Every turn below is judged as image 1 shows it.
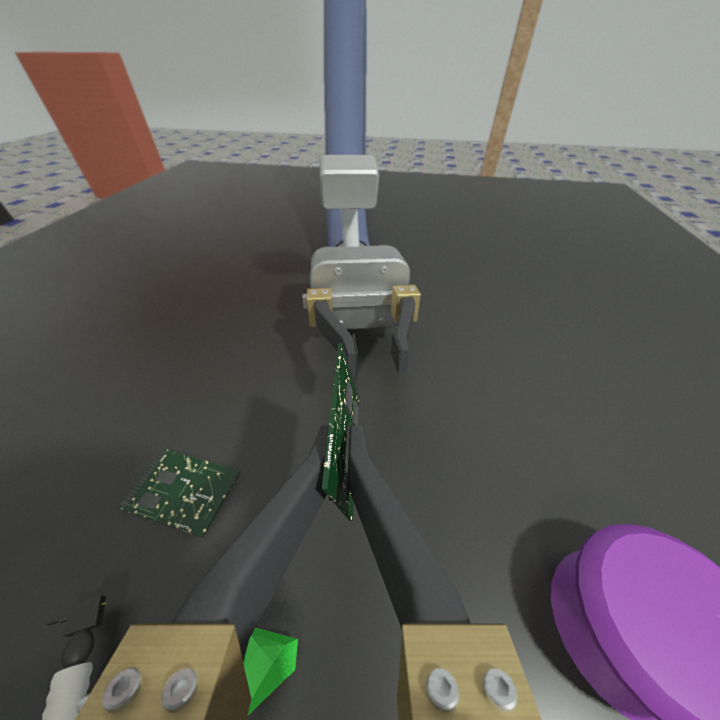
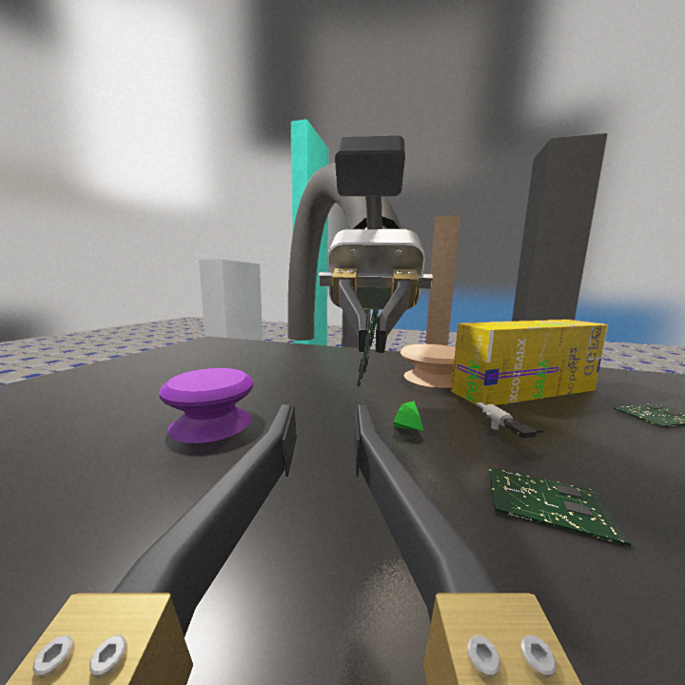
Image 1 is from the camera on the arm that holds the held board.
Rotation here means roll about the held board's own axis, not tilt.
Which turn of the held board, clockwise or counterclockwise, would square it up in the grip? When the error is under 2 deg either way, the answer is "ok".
clockwise

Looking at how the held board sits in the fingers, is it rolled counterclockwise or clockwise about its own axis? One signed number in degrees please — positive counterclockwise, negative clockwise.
10
